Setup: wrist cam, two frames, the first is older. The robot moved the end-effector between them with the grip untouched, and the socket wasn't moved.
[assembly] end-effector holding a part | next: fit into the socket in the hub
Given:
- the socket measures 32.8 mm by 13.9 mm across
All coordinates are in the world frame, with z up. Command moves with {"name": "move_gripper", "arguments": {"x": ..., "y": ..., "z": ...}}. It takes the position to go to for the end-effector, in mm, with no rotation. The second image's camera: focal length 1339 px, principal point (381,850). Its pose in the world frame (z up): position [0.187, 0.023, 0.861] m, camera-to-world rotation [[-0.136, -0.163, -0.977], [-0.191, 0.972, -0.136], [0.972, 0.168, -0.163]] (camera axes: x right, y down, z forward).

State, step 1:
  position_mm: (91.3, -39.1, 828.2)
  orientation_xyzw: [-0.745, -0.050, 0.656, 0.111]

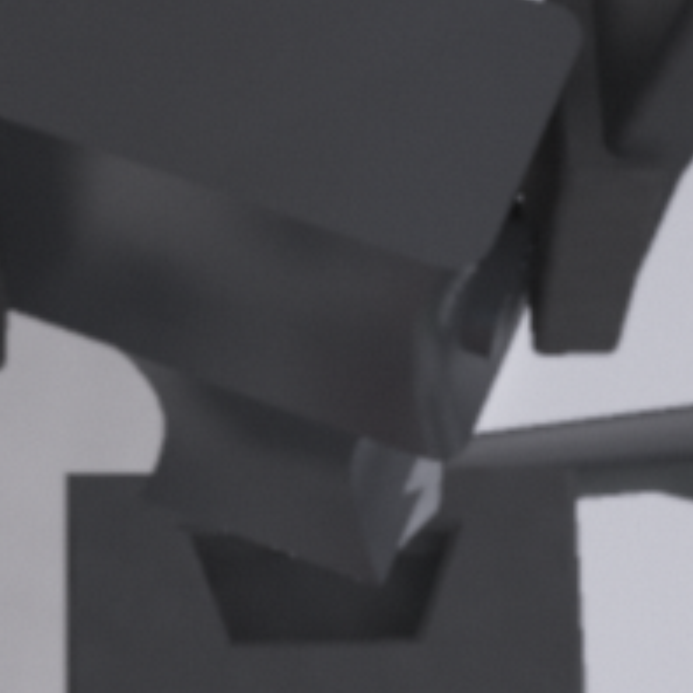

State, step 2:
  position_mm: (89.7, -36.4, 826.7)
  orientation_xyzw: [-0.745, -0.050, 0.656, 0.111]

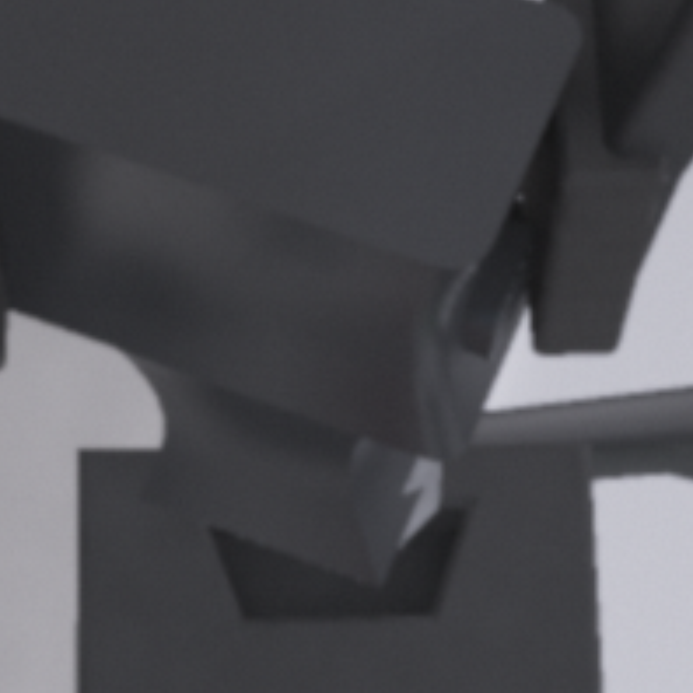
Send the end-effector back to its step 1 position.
{"name": "move_gripper", "arguments": {"x": 91.3, "y": -39.1, "z": 828.2}}
